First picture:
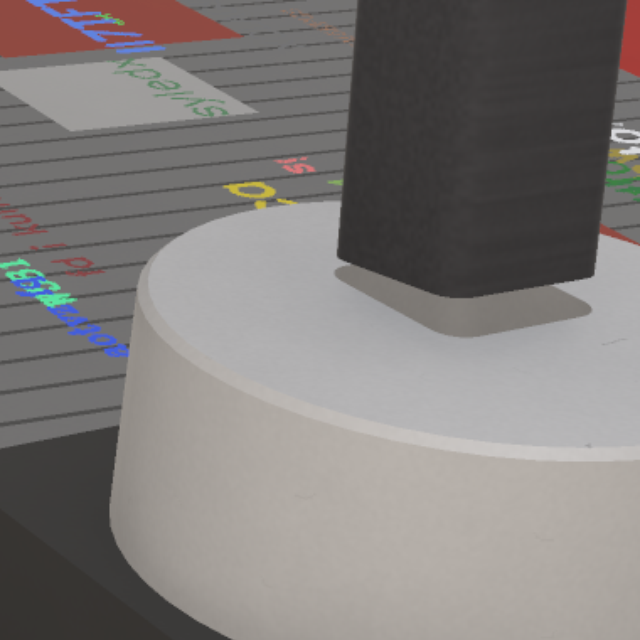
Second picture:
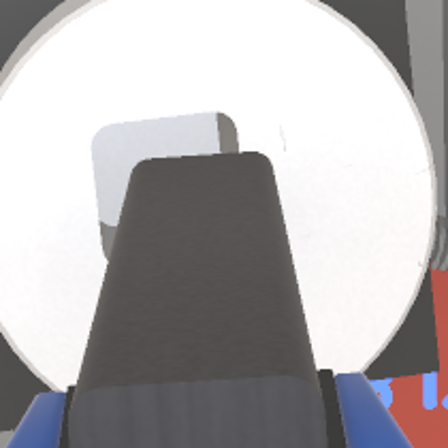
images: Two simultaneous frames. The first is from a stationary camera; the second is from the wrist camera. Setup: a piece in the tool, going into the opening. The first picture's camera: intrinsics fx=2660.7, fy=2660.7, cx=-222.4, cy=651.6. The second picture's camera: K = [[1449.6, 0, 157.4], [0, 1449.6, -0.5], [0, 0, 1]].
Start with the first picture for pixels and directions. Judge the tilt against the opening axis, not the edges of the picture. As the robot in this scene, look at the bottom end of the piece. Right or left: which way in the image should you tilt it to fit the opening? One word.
left

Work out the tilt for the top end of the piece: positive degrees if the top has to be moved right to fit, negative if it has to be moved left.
+5°

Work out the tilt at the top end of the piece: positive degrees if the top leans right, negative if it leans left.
-5°

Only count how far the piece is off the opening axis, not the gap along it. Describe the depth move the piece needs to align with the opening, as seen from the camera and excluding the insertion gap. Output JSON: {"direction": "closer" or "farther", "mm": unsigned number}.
{"direction": "farther", "mm": 5.9}

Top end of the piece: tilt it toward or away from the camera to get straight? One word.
toward

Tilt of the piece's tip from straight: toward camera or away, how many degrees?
Toward, 5°
